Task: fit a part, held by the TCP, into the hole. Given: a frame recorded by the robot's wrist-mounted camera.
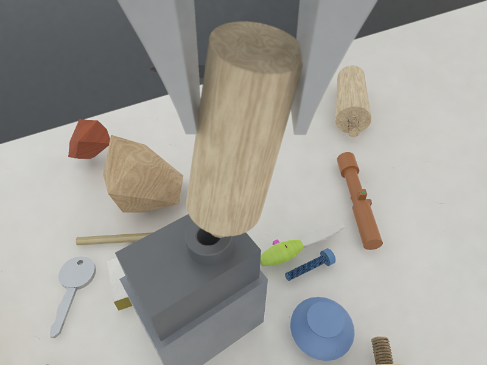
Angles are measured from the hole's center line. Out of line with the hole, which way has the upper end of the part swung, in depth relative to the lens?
Toward the lens

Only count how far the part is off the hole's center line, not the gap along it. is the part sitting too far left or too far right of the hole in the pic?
too far right

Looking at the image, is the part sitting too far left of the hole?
No

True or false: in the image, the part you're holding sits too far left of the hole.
False

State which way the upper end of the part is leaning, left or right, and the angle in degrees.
Right, 9 degrees

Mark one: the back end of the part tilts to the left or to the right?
right

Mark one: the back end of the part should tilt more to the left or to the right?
left

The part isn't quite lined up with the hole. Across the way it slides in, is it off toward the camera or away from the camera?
toward

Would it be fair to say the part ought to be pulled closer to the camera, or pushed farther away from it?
pushed
